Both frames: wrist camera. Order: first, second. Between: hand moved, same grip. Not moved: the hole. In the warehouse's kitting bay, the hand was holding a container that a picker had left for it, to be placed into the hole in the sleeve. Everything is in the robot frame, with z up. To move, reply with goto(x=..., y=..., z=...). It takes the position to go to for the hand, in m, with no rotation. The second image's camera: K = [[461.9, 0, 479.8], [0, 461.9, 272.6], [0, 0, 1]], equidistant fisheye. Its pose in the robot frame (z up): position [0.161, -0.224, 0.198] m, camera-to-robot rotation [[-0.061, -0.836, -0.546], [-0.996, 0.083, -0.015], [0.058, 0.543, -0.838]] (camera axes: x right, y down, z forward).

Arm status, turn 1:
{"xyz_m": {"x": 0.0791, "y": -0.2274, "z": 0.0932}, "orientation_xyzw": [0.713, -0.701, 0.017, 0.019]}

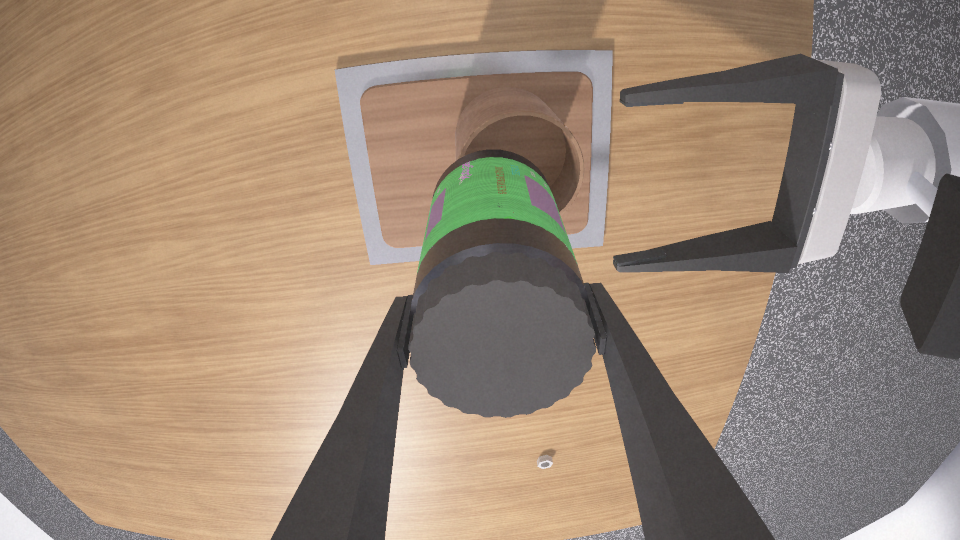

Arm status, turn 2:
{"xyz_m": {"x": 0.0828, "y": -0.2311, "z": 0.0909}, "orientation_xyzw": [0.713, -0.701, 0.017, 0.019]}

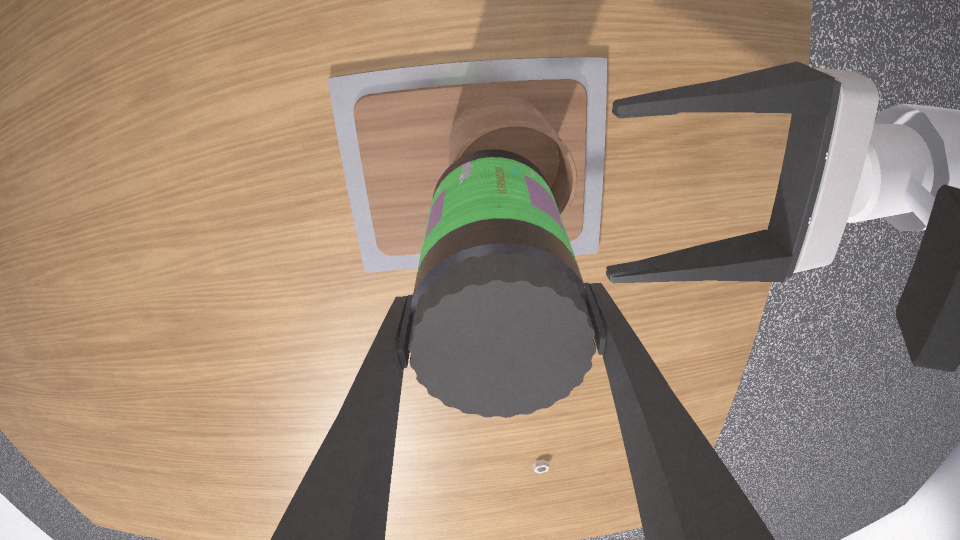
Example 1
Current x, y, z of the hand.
{"x": 0.0828, "y": -0.2311, "z": 0.0909}

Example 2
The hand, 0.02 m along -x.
goto(x=0.0628, y=-0.2311, z=0.0909)
